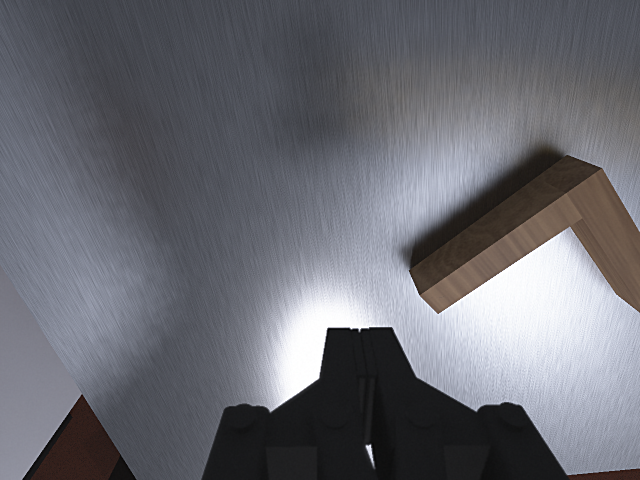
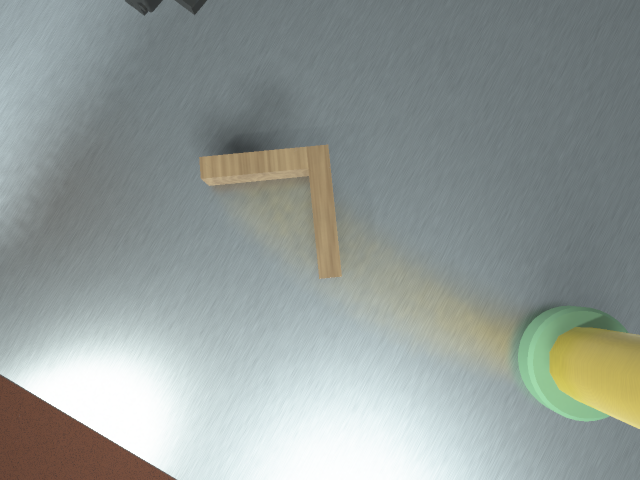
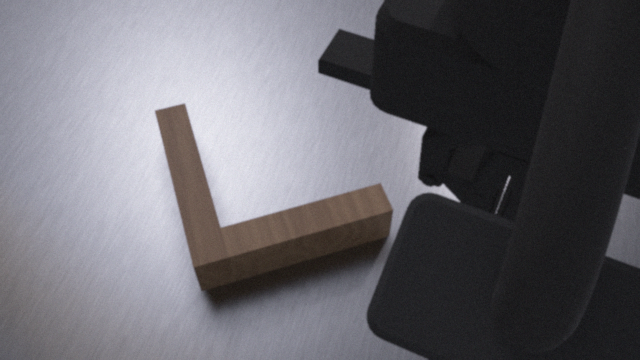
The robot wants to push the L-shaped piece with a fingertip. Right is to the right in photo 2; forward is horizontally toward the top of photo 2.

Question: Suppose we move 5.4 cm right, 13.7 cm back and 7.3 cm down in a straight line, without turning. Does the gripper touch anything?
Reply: No
